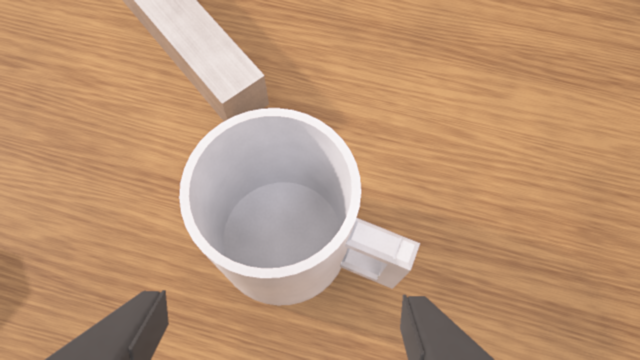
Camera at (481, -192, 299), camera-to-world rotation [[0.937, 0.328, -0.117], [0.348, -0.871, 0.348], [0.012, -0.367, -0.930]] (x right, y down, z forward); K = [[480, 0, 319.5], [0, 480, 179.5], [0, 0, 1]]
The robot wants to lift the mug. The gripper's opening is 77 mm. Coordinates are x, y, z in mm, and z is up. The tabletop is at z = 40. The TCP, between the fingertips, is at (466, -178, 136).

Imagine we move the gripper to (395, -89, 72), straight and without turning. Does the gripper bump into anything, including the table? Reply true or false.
true

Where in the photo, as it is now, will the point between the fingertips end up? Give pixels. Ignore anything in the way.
(230, 115)

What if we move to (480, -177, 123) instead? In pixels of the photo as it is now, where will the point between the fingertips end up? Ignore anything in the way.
(325, 322)

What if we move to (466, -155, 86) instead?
(310, 271)

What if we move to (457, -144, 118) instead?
(298, 222)

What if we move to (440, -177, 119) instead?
(224, 287)

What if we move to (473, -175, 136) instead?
(308, 306)

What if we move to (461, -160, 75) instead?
(297, 283)

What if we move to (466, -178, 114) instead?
(287, 316)
